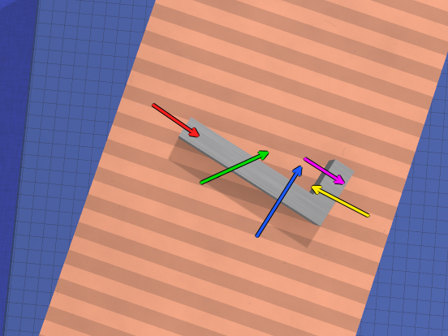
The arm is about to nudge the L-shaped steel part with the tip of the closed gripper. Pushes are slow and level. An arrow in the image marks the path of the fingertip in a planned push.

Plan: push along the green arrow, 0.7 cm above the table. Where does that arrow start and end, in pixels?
From (201, 182) to (266, 152)

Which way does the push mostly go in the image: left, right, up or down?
right

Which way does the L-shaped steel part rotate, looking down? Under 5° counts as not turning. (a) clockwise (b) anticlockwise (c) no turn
a
